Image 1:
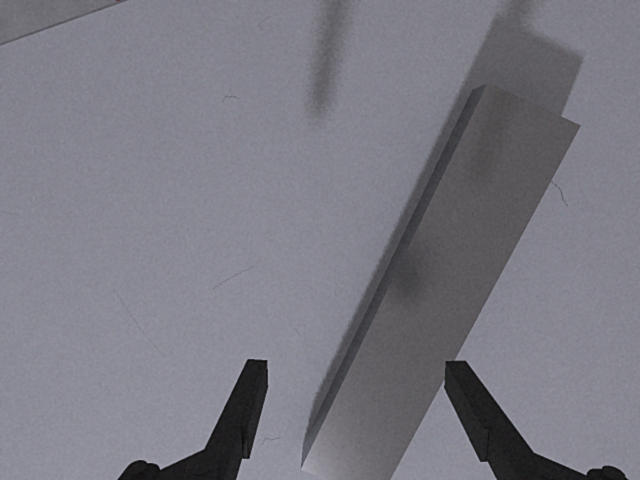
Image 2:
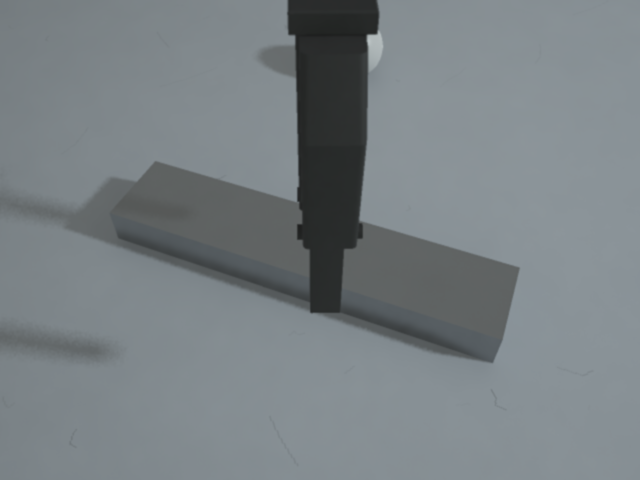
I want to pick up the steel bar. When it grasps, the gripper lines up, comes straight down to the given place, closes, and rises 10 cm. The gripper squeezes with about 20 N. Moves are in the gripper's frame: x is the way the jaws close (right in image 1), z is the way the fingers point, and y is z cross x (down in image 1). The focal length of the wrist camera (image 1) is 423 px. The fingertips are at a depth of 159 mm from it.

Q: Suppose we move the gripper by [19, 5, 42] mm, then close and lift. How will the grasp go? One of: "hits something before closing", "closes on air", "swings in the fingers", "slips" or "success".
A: closes on air

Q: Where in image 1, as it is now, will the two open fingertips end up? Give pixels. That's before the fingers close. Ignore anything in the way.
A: [320, 338] and [460, 339]

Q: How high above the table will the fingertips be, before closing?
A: 24 mm

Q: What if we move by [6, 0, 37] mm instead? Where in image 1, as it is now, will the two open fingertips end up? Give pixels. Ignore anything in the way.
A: [292, 331] and [436, 332]
